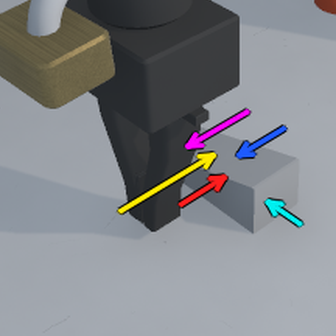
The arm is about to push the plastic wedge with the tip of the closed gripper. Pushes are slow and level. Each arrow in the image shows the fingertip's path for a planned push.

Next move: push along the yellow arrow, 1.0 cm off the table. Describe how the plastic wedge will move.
It slides, and turns clockwise by about 30° (seen from above).
